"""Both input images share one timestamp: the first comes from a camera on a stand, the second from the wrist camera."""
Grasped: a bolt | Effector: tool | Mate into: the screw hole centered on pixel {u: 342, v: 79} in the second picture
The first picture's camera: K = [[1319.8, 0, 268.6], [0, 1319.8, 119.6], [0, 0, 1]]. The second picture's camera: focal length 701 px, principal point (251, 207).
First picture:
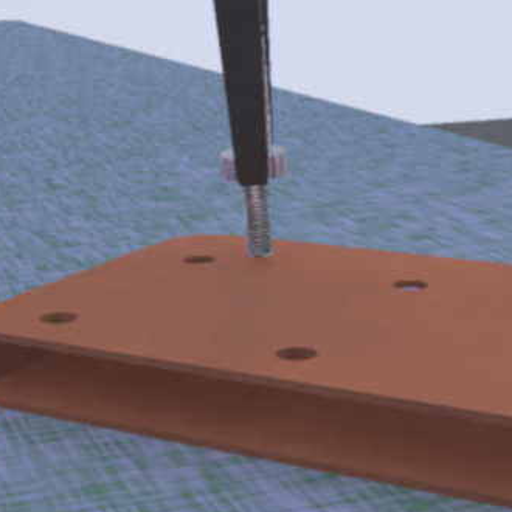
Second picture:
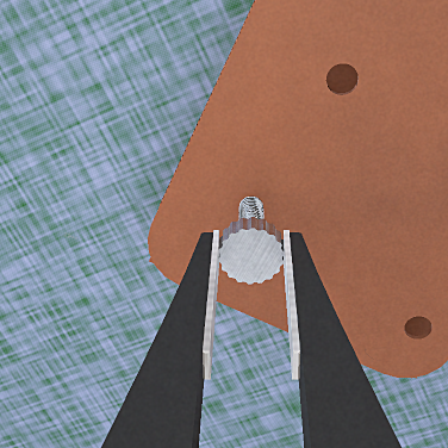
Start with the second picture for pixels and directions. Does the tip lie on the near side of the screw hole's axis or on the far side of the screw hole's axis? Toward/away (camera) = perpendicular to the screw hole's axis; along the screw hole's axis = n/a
far side
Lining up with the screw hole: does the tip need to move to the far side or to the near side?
near side
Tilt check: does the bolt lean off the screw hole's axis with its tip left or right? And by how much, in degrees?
left, 3.6 degrees
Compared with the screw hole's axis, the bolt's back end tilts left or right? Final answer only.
right
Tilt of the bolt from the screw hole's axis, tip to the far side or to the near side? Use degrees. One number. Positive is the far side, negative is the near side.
-3.4
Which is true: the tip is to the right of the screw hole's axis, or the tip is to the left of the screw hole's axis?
left
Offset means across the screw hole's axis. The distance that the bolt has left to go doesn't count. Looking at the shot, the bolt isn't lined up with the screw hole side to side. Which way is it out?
Left
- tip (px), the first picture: (260, 253)
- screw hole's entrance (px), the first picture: (410, 285)
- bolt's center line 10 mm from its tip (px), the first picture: (256, 209)
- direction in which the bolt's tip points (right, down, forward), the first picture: [0.08, 0.98, 0.19]
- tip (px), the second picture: (251, 206)
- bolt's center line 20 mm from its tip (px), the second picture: (251, 249)
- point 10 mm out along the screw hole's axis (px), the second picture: (344, 91)
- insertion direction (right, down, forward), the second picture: [0.06, -0.43, 0.90]
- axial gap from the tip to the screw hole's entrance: 2 mm
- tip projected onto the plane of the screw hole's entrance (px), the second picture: (251, 203)
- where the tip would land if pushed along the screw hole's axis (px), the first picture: (260, 260)
